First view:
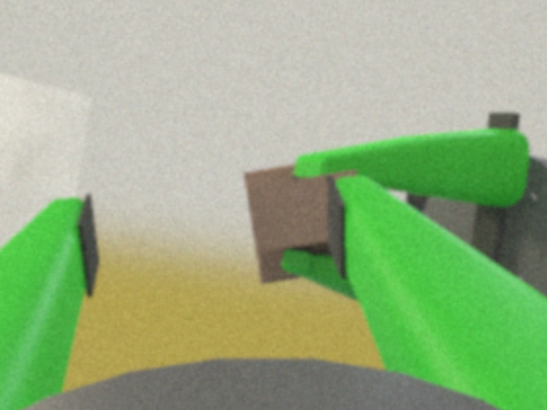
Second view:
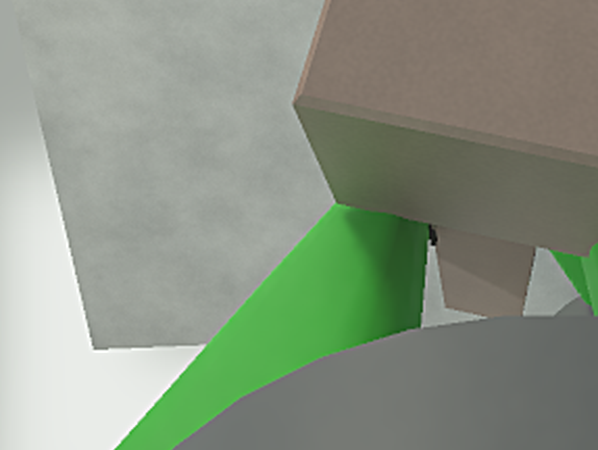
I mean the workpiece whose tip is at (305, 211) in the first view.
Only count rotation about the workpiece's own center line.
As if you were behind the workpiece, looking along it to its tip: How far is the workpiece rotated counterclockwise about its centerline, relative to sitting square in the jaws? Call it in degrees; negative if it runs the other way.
-16.3

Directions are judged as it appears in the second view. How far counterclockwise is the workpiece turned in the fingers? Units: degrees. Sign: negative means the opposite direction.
-16.3
